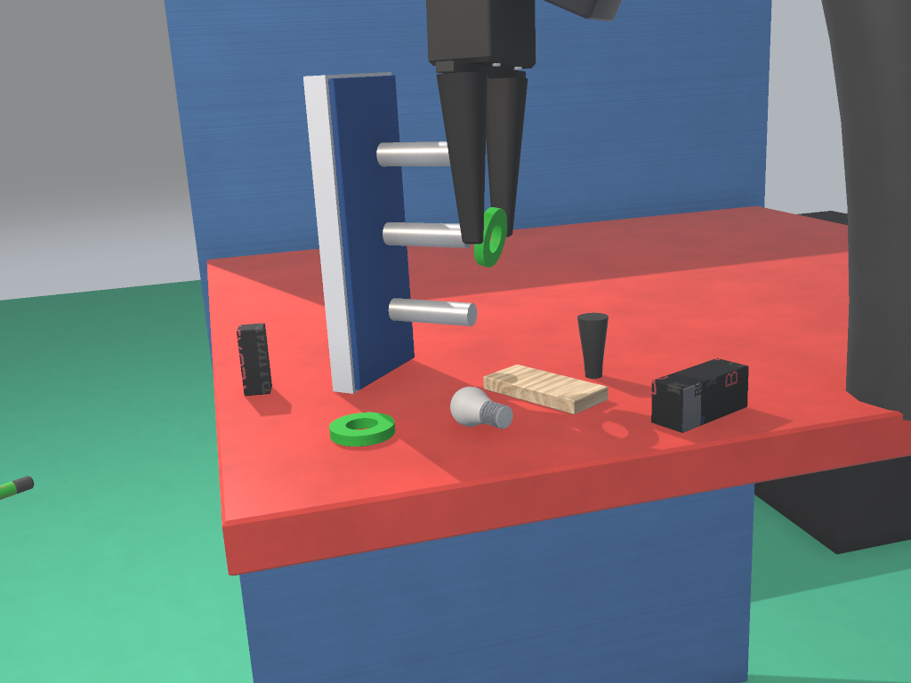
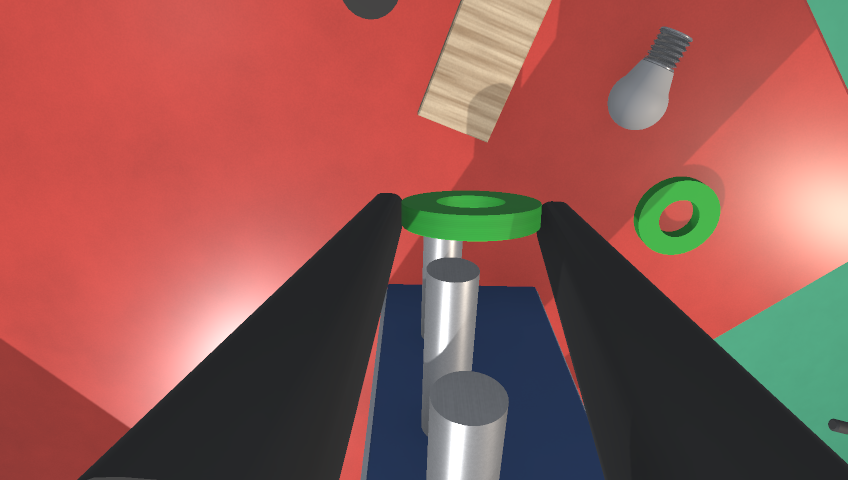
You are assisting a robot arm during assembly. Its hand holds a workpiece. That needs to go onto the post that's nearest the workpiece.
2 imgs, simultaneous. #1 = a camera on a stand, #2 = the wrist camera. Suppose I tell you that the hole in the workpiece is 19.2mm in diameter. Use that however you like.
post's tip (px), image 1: (468,236)
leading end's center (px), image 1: (486,236)
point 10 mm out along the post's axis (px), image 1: (481,236)
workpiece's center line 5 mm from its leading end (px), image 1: (493,237)
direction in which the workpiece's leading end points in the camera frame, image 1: [-0.90, -0.24, 0.36]
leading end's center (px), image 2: (470,224)
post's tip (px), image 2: (453,269)
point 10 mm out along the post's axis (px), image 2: (454,238)
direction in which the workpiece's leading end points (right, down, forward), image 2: [0.00, 0.97, 0.25]
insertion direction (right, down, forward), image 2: [-0.03, 0.91, 0.42]
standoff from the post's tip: 15.0 mm
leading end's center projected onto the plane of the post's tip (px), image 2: (466,271)
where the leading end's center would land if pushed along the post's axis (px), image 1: (465,235)

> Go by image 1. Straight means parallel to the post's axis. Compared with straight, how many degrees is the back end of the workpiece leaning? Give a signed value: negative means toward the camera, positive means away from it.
+3°

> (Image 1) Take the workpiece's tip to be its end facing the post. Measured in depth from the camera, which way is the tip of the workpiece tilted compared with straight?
Toward the camera

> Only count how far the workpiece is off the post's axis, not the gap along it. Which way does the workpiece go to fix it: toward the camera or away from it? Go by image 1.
Away from the camera, 4.1 mm.

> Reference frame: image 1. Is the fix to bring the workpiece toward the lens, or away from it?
Away from the lens, 4.1 mm.

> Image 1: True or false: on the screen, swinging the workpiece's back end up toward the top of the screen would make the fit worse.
False

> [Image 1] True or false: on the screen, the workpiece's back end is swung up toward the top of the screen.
False

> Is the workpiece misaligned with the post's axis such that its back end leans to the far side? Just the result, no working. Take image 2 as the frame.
yes

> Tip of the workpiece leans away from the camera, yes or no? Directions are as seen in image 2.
No
